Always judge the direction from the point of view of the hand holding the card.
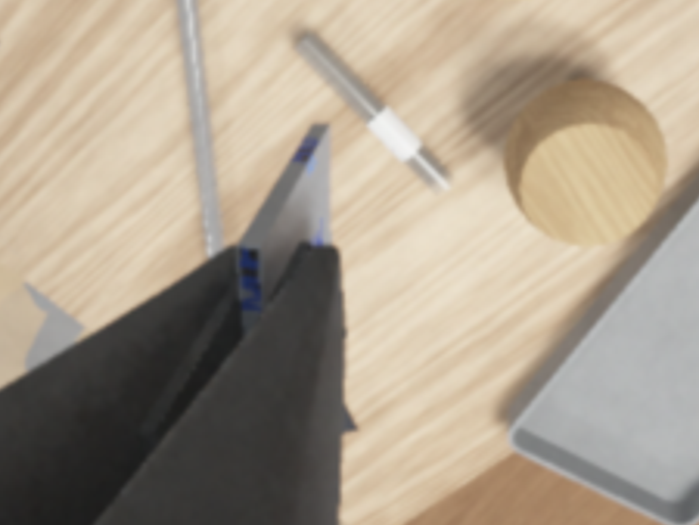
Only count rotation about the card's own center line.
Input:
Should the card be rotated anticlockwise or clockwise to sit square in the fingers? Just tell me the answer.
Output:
Anticlockwise
